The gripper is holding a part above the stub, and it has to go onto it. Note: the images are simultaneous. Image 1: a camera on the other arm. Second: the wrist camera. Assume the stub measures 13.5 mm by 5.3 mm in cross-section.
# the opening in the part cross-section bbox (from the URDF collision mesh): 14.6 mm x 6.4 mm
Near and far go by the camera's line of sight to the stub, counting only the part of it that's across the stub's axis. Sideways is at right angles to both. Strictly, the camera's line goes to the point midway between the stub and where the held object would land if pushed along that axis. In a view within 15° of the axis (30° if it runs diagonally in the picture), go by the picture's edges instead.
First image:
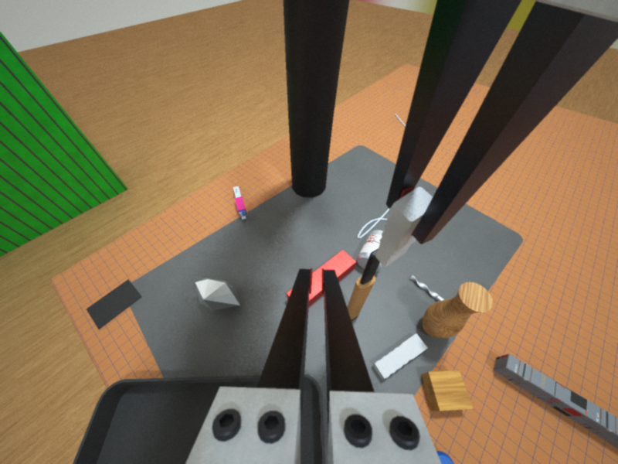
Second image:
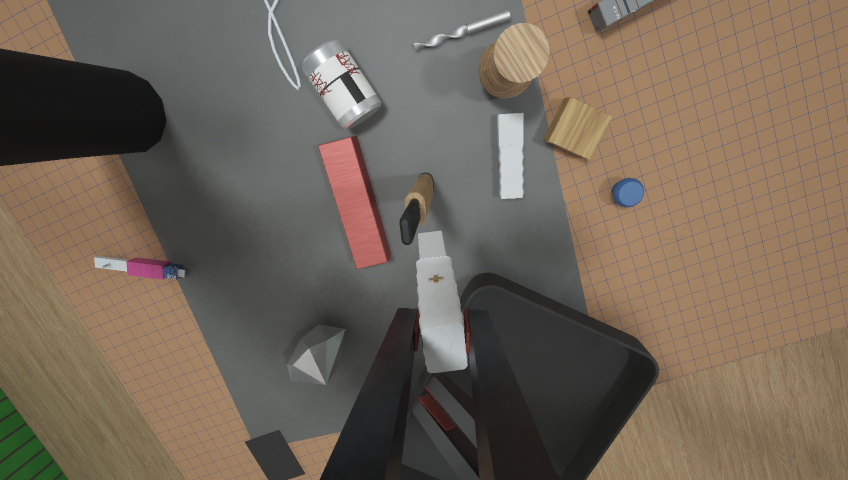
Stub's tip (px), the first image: [378, 251]
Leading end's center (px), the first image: [390, 254]
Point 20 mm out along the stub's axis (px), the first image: [384, 235]
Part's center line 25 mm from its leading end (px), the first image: [398, 238]
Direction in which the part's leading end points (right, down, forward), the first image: [0.11, 0.45, 0.89]
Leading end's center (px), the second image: [432, 251]
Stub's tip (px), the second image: [405, 231]
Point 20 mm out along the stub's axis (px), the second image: [400, 243]
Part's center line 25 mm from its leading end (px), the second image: [436, 282]
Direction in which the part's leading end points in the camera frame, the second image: [-0.05, -0.43, 0.90]
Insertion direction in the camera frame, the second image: [0.06, -0.27, 0.96]
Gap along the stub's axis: 17.1 mm
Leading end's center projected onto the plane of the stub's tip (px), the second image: [434, 240]
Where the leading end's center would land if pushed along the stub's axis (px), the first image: [384, 266]
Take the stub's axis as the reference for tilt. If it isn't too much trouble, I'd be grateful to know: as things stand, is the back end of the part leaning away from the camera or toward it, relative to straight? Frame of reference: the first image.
Toward
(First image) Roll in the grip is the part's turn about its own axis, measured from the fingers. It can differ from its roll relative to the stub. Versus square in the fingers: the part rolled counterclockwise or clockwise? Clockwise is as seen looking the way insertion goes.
Counterclockwise
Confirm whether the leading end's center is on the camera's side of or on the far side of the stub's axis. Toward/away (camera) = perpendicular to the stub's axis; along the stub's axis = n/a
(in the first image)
Camera's side
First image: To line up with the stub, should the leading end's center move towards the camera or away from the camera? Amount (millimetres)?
10.5 mm away
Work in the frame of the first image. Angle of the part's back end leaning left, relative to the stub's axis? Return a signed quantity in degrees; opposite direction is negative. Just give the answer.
0.6
